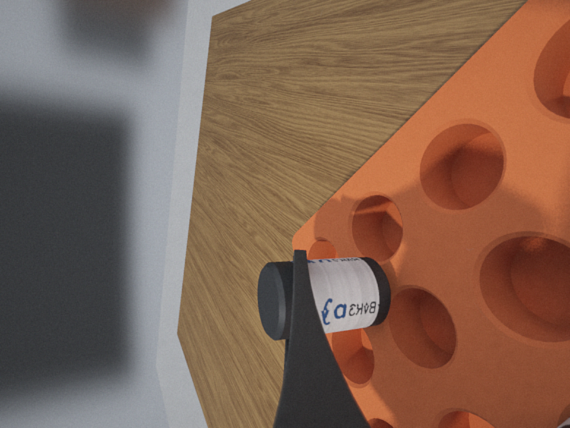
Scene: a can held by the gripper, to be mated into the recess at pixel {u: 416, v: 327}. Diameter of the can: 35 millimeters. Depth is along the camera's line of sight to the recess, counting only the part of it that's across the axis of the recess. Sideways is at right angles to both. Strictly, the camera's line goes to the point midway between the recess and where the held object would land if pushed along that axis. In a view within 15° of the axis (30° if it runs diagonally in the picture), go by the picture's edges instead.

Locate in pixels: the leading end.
(371, 290)

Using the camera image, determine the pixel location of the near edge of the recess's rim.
(450, 323)

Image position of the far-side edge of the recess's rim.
(388, 331)

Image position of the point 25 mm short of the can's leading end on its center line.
(329, 294)

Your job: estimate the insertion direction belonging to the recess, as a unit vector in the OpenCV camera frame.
[0.85, 0.01, 0.52]

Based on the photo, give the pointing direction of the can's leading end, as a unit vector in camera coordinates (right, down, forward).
[0.93, 0.00, 0.37]

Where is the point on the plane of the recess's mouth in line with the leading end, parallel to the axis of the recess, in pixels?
(377, 289)

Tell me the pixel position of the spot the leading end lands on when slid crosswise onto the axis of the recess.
(409, 329)

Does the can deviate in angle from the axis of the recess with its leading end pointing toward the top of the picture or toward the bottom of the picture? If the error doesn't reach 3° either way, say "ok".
Down

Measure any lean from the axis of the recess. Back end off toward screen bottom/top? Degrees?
Toward screen top, 3.6°

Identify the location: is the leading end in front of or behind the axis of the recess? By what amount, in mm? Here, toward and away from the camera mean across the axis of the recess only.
17 mm behind

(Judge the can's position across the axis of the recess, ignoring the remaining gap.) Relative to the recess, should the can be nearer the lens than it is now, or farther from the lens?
Nearer

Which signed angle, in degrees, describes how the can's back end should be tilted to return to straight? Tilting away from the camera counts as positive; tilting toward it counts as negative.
-8.8°
